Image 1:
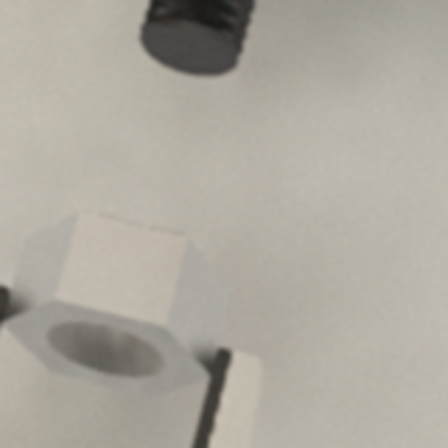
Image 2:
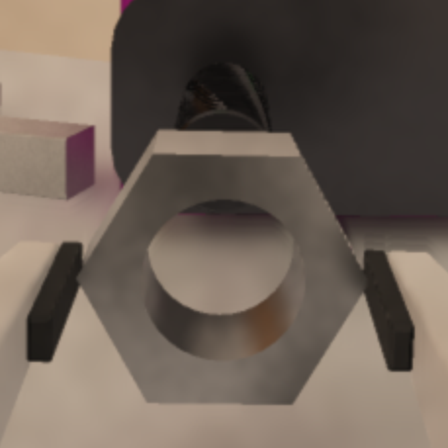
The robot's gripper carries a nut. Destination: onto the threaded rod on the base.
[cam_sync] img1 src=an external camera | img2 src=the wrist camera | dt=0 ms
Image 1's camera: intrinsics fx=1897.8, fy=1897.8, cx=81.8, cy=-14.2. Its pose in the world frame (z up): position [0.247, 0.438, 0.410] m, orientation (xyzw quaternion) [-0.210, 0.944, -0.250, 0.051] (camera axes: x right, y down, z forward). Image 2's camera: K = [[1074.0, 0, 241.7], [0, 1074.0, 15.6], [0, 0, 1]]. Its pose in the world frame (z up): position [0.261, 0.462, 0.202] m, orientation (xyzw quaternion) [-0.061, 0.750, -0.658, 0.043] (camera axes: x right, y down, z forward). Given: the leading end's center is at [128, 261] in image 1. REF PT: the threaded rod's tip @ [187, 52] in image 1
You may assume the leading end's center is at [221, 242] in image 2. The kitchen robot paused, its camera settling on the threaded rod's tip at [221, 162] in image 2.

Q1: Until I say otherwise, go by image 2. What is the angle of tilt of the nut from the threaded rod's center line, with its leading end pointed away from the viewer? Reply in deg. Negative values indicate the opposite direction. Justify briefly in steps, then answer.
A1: Leading end at [221, 242]
10 mm back along its center line: [222, 269]
If it were straight, that would be at [219, 275]
The difference has a component of 5.8 px toward the viewer
At about 9.21 px/mm, that's 5.8 / 9.21 = 0.6 mm
Its tail end leans asin(0.6 / 10) = 3° that way, so its leading end points away from the viewer
Final answer: 3
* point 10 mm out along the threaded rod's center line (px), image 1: [170, 110]
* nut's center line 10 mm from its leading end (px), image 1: [111, 326]
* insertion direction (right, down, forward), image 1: [0.28, -0.83, 0.48]
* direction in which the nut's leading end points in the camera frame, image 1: [0.25, -0.81, 0.53]
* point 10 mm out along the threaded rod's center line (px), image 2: [221, 181]
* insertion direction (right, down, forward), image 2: [-0.01, -0.13, 0.99]
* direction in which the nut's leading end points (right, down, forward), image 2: [-0.04, -0.07, 1.00]
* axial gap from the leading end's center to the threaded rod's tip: 34.2 mm
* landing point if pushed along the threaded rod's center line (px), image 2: [223, 162]
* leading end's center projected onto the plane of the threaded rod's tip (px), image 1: [189, 52]
